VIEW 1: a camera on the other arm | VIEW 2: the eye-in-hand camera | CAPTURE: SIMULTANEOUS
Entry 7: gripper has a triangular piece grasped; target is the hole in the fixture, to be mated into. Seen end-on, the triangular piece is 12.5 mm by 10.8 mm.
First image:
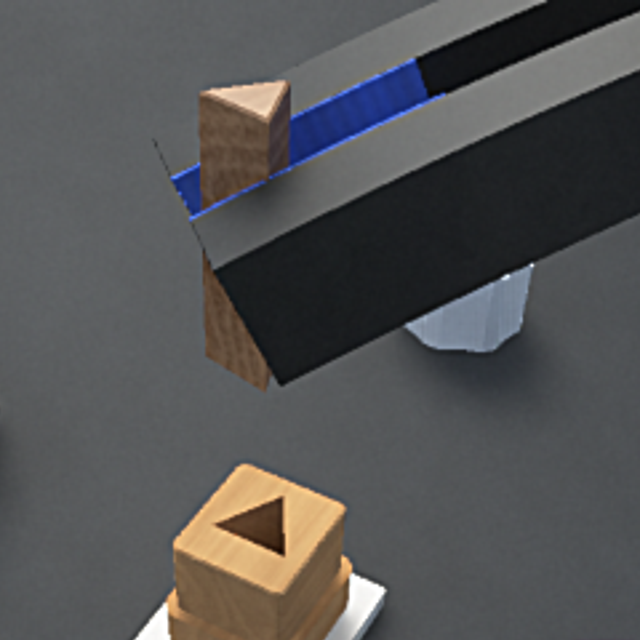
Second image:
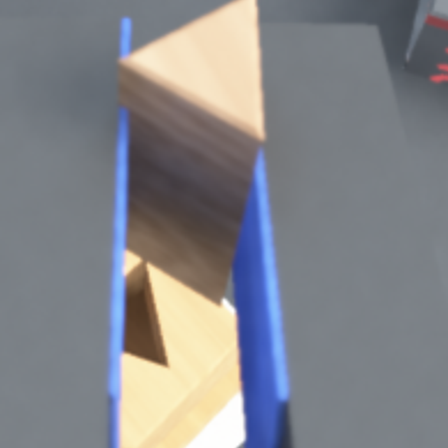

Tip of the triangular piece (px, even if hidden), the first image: (251, 365)
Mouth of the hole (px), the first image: (260, 525)
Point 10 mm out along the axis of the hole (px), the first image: (260, 483)
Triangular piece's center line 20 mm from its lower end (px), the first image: (251, 257)
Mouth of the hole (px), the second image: (126, 318)
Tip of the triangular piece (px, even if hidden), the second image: (185, 247)
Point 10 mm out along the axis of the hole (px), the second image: (126, 295)
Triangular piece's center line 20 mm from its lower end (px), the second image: (194, 180)
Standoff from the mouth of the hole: 29.6 mm
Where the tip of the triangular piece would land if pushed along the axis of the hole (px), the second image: (175, 320)
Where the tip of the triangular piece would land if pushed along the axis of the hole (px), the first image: (251, 499)

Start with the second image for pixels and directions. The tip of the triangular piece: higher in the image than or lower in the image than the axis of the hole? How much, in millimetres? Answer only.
Lower, 0.3 mm

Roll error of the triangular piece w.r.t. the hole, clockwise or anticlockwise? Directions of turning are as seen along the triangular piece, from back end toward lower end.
Clockwise

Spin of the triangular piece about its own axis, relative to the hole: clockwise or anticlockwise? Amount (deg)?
Clockwise, 13.0°

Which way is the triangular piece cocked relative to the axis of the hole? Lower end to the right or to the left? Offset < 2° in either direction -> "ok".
ok

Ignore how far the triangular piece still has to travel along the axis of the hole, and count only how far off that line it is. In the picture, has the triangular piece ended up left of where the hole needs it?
No

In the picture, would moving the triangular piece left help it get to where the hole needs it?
Yes
